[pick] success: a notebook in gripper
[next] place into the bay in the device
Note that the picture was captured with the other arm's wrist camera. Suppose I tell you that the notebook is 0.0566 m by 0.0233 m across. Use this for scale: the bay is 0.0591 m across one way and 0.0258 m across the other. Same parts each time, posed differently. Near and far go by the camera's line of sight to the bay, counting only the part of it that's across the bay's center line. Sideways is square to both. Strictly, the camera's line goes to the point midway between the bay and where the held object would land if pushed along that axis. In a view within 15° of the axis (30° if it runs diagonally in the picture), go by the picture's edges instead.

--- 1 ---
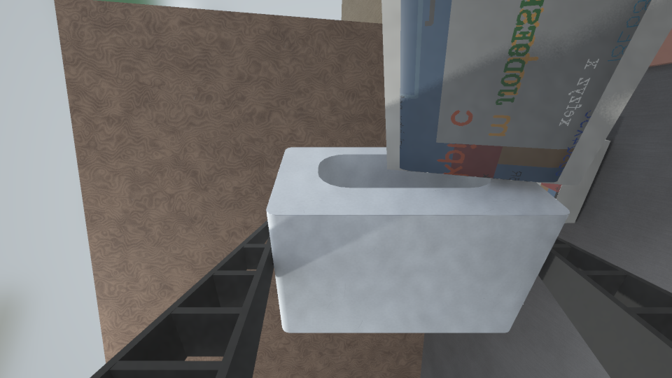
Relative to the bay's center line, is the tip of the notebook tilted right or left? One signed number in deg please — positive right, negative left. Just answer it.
4

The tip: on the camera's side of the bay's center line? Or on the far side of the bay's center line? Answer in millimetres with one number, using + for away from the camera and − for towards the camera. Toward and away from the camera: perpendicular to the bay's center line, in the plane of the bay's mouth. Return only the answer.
8.9

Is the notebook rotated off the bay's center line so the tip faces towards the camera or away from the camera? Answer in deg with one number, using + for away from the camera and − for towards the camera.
16

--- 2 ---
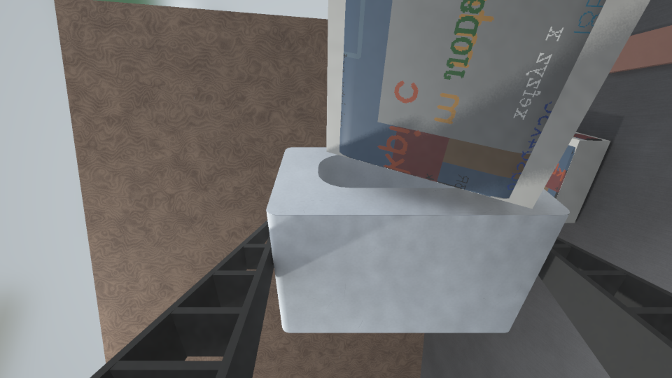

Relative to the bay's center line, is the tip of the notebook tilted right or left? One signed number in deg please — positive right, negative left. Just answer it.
-3

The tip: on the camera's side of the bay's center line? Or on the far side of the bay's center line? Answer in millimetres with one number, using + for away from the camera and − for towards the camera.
-12.0

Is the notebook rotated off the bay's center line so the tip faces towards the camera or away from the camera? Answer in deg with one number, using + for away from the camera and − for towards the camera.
5

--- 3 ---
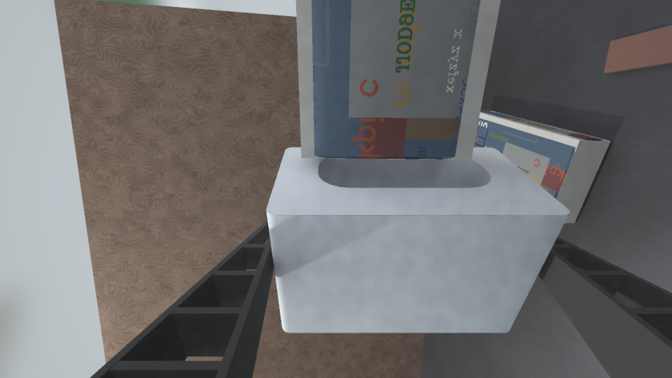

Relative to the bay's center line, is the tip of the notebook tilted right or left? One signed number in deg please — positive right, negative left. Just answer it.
2

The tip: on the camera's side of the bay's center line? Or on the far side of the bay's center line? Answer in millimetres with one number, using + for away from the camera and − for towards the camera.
4.1

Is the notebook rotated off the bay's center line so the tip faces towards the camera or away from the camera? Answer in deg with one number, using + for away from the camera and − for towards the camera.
-9

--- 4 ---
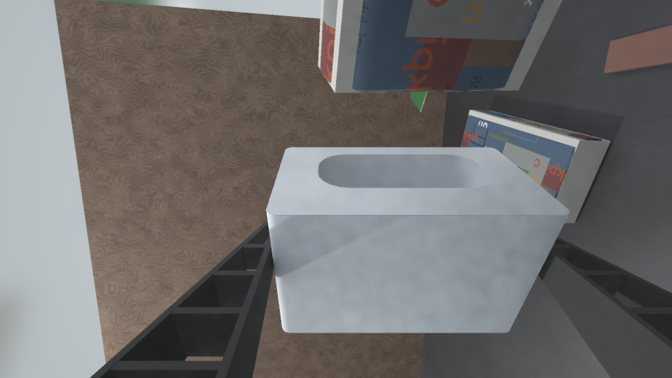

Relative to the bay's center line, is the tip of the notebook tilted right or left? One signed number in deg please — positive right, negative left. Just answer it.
-6

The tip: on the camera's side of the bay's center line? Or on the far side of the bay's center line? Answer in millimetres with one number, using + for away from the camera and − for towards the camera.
-0.7

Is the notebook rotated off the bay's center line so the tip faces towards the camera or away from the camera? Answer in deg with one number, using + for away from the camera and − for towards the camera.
7

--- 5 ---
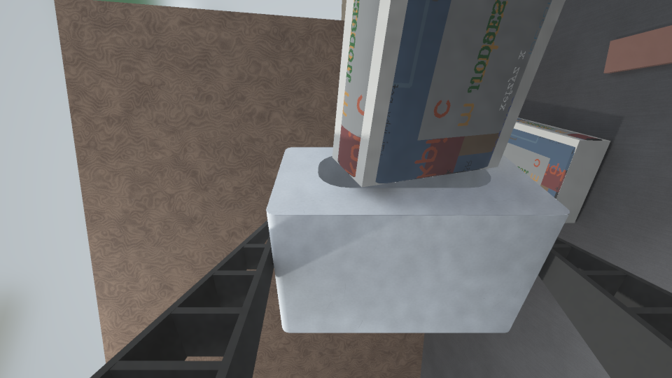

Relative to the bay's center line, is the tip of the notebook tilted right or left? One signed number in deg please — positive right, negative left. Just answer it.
-4

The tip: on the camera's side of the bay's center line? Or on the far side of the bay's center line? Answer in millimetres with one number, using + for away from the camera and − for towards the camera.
1.5

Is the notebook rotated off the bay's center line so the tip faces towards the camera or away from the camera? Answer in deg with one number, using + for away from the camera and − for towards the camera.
-2

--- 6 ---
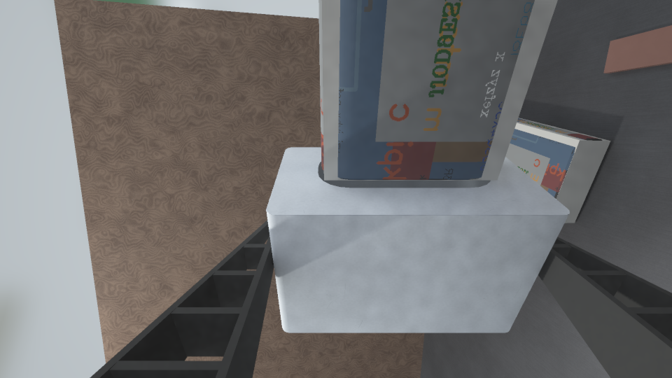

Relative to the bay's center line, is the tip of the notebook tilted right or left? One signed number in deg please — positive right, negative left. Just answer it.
0

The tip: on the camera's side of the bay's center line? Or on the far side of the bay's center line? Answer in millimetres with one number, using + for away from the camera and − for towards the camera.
0.0

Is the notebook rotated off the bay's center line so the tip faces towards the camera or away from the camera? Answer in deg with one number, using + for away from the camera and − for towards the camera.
0

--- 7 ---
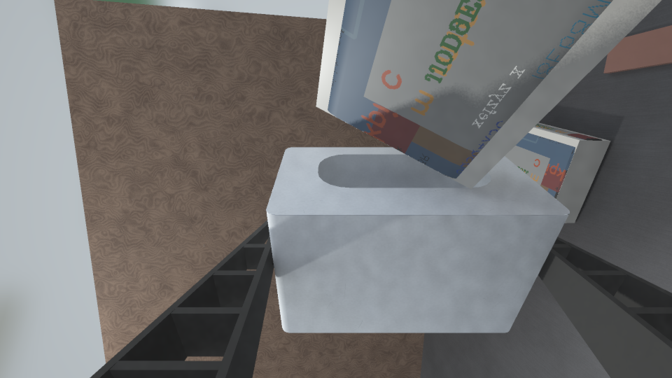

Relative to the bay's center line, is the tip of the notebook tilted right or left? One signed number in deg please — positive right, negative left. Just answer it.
-14

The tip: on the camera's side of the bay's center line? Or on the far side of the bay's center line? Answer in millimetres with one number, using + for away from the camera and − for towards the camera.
2.5

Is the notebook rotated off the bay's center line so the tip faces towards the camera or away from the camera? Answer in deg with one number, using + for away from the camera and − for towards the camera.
25
